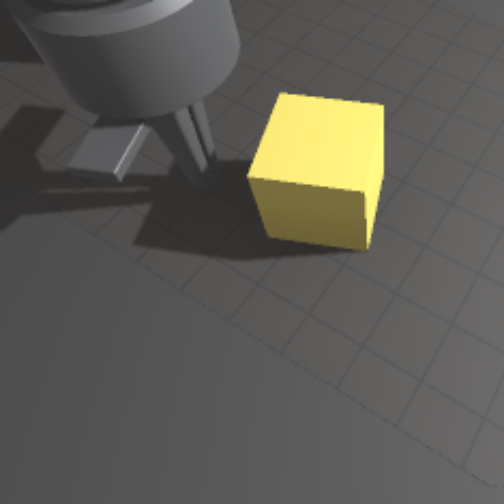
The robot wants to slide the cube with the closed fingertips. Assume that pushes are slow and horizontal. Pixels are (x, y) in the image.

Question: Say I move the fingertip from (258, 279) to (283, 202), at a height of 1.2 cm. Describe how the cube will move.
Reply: It slides, and turns clockwise by about 25° (seen from above).
